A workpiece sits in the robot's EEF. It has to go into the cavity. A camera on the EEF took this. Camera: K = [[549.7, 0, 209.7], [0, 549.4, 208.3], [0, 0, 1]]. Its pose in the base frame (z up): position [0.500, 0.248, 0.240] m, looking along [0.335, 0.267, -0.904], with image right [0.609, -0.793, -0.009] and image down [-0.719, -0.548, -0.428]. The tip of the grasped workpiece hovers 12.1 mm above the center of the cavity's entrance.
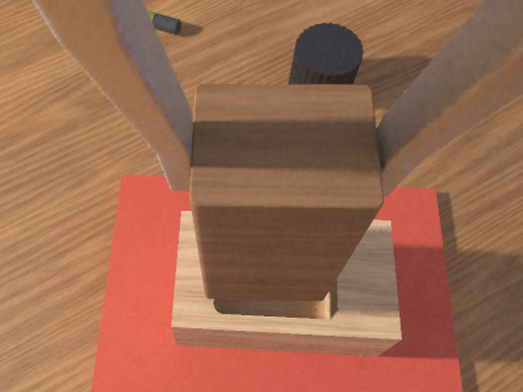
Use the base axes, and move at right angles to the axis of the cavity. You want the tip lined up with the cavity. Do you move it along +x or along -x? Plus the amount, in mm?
+x, 2.6 mm
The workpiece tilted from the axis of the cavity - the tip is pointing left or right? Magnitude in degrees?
right, 0.9 degrees
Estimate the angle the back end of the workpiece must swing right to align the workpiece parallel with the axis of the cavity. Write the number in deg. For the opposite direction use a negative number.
+0.9
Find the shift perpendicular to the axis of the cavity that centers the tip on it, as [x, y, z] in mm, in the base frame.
[2.6, -4.9, 0.0]
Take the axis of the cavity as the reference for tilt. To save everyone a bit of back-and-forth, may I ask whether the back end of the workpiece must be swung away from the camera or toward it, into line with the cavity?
Away
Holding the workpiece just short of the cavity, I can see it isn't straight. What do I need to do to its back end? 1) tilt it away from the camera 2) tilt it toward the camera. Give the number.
1
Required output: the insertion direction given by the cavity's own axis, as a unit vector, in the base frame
[0.00, 0.00, -1.00]
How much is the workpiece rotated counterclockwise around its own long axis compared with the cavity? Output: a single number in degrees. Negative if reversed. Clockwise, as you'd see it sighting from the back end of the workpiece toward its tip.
+1.4
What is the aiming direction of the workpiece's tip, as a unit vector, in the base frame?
[0.04, 0.00, -1.00]
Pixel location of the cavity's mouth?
[275, 270]
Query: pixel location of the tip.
[264, 257]
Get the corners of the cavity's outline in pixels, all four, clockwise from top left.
[218, 224], [334, 230], [338, 320], [213, 313]
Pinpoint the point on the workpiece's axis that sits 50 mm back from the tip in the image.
[274, 200]
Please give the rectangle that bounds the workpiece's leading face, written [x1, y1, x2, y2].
[205, 216, 323, 300]
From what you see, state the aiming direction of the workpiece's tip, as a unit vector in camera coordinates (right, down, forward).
[0.03, 0.40, 0.91]
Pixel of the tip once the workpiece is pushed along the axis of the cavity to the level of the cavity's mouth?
[261, 268]
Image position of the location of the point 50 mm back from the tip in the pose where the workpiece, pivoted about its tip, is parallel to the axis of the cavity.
[278, 195]
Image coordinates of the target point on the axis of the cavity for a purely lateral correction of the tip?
[279, 259]
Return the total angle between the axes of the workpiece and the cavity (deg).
2.1 degrees
